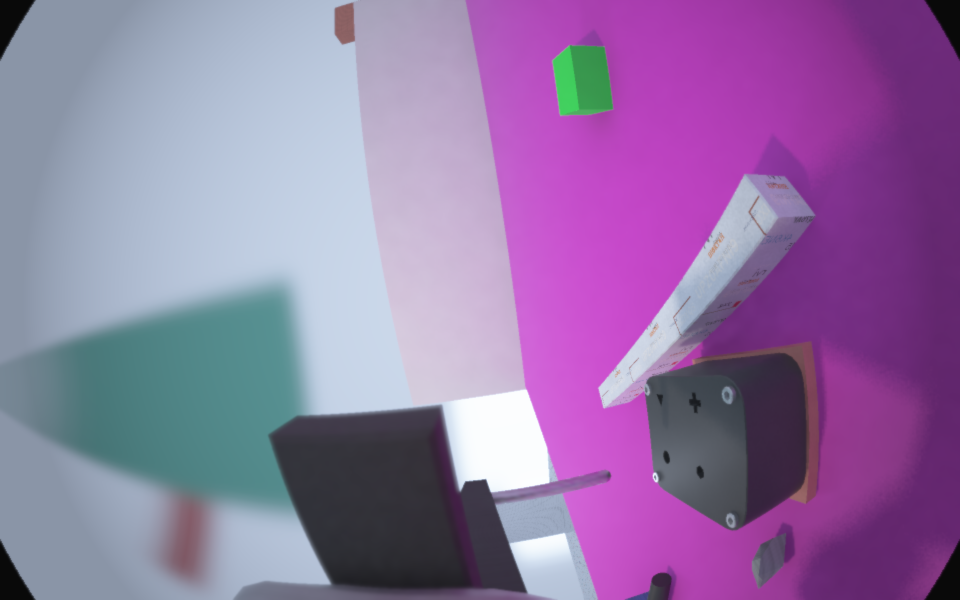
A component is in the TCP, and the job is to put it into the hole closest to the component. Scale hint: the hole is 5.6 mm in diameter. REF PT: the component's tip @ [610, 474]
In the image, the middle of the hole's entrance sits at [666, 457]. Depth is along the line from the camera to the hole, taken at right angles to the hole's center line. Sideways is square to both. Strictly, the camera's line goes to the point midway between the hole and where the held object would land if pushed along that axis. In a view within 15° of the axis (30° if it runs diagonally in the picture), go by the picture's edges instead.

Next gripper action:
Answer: It's lined up and straight, so slide it straight in.
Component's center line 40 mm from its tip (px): [507, 496]
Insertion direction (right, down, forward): [0.99, -0.15, 0.00]

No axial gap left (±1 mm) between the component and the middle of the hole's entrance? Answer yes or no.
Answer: No
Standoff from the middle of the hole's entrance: 24.8 mm
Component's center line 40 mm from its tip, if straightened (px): [507, 496]
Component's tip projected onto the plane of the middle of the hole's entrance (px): [666, 457]
